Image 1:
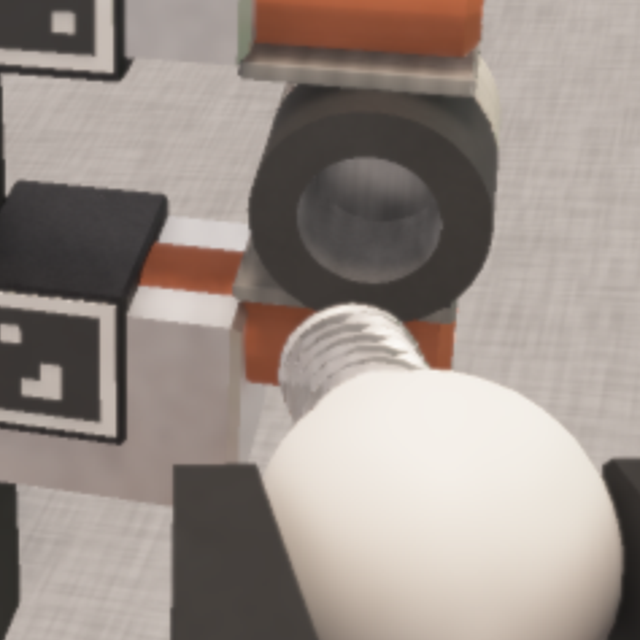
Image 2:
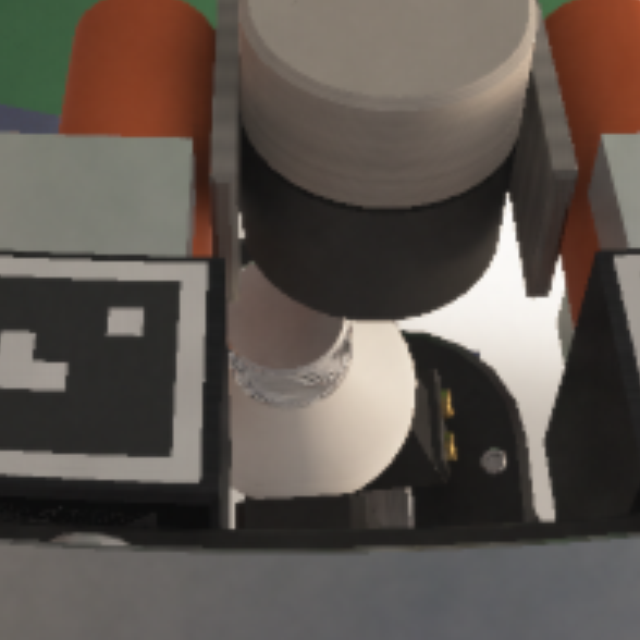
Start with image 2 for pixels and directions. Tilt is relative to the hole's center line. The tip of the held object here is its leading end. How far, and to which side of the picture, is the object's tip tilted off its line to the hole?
2.2° to the left
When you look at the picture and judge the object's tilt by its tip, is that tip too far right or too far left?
The tip is too far left.
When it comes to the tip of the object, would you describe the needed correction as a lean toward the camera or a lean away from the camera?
Away
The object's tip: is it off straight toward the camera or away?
Toward, by 18.2°.
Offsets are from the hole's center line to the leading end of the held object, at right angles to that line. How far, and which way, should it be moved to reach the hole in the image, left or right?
7 mm right
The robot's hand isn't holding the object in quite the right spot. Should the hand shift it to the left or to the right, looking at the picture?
It should shift it to the right.
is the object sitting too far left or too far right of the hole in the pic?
too far left
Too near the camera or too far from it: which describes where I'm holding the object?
Too near the camera.
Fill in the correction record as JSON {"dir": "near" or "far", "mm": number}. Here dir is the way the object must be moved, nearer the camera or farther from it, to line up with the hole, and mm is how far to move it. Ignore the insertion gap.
{"dir": "far", "mm": 1}
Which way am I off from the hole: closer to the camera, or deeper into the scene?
Closer to the camera.
